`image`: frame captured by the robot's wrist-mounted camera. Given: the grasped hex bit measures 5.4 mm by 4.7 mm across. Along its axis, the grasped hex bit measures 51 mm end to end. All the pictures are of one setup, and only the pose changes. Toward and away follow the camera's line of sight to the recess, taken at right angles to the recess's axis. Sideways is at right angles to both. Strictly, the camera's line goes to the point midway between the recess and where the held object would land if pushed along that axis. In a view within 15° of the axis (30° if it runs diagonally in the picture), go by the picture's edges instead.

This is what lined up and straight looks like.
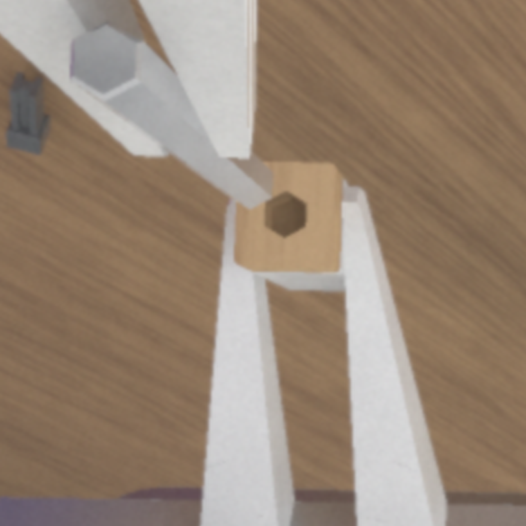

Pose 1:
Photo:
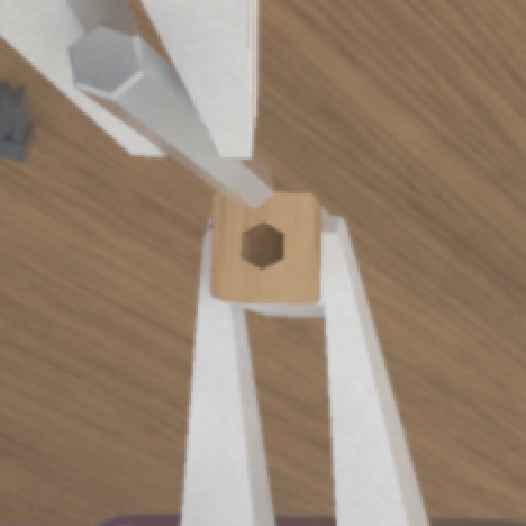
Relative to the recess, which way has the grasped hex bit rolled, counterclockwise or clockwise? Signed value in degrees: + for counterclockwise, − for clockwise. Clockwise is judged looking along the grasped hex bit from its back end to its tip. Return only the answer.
12
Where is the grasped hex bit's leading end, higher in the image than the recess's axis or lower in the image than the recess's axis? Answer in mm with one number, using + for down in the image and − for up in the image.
-4.4
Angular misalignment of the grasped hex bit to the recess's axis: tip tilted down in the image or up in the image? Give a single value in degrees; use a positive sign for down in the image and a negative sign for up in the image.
0
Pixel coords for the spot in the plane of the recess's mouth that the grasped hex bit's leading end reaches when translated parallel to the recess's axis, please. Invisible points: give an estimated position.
(280, 211)

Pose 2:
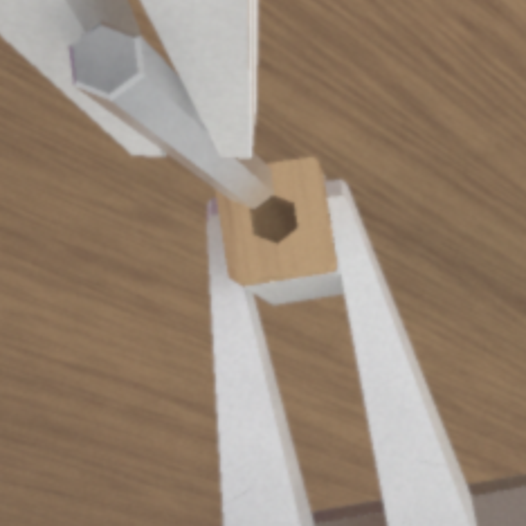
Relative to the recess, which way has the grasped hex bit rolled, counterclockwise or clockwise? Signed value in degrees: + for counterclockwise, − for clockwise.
-1
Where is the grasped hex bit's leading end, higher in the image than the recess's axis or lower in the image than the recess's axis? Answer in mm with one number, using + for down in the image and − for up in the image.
-1.6
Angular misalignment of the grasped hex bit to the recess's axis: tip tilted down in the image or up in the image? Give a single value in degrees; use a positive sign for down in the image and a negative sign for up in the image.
0
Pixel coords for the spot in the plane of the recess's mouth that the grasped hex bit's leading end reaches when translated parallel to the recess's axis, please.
(267, 205)

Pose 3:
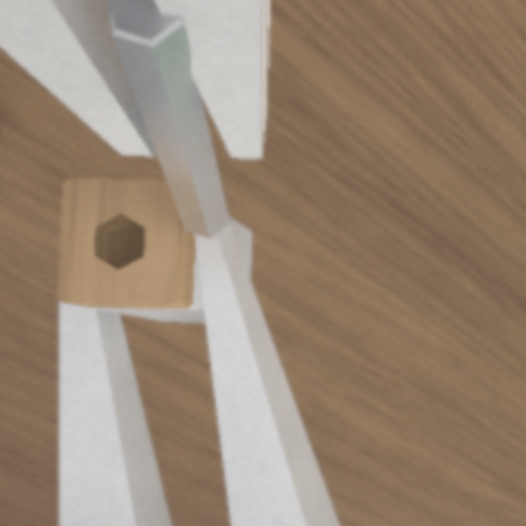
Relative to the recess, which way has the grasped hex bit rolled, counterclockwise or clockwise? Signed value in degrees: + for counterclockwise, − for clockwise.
15
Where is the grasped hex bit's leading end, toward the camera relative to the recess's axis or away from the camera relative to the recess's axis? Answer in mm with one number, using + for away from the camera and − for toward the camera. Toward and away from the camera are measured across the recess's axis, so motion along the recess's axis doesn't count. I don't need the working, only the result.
-7.1
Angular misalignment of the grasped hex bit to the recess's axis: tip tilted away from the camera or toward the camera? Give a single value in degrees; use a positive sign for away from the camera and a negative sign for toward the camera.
4
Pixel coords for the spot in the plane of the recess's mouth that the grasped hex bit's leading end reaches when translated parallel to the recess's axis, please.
(206, 216)

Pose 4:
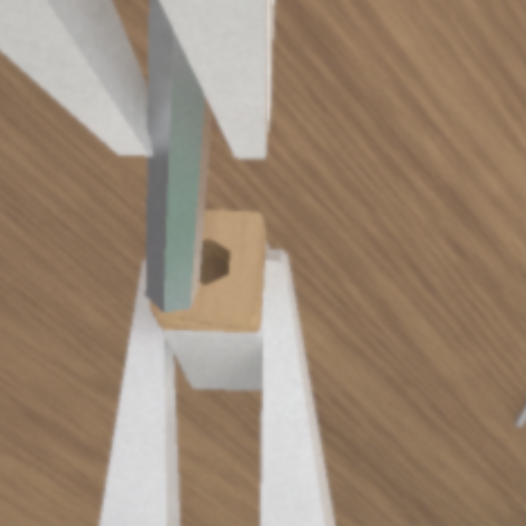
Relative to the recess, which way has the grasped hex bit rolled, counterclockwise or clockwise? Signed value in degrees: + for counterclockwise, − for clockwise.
-13
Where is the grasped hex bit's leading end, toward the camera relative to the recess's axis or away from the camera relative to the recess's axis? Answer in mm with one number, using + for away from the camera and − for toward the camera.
-8.9
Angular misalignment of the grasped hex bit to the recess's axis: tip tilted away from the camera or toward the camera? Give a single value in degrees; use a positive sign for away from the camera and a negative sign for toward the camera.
-12
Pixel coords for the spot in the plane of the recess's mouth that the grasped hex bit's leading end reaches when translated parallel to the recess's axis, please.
(194, 341)

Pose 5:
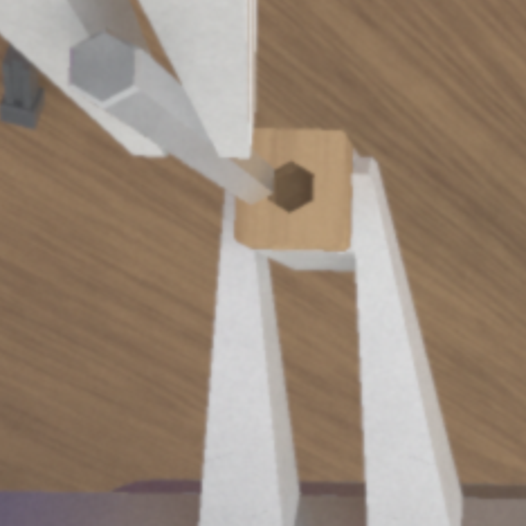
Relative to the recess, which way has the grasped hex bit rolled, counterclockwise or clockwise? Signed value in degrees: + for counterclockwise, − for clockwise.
0
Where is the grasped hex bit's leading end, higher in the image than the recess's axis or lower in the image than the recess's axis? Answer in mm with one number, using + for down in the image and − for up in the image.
0.6
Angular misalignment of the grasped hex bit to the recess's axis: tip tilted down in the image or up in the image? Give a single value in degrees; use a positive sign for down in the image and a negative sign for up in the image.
0
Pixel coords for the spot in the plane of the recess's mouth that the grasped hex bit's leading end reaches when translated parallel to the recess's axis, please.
(266, 191)

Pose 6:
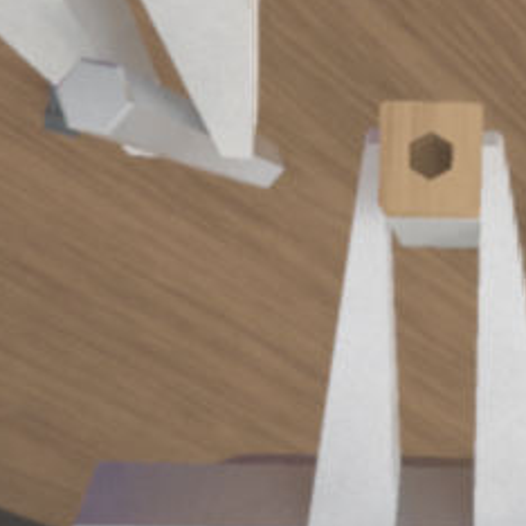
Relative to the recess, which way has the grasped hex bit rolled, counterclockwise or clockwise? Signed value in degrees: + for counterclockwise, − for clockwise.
20
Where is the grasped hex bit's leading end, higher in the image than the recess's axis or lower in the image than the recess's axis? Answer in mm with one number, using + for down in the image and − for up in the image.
4.1
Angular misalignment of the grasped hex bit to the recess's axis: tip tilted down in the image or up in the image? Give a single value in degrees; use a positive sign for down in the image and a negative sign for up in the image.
-5
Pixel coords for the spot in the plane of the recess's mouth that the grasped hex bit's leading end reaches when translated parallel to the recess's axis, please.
(284, 188)

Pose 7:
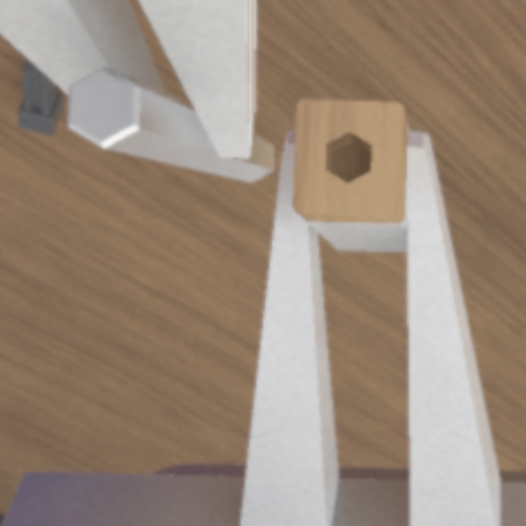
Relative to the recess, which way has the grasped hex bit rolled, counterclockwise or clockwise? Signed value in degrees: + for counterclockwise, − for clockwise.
0
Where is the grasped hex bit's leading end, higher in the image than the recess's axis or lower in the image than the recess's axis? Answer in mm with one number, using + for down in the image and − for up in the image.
2.0
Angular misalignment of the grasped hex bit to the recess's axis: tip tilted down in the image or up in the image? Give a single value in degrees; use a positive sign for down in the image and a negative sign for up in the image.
-7
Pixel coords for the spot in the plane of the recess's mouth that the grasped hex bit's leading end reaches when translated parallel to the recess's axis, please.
(269, 174)
